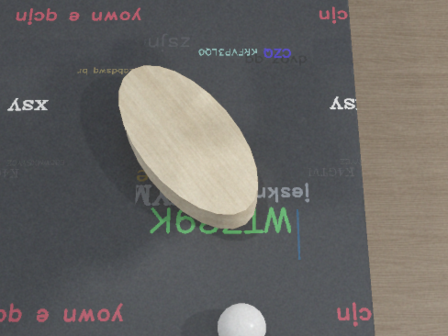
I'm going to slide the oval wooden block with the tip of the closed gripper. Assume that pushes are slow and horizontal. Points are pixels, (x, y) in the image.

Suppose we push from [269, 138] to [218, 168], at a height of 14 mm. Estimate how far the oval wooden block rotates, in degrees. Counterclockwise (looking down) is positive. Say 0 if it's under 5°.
-26
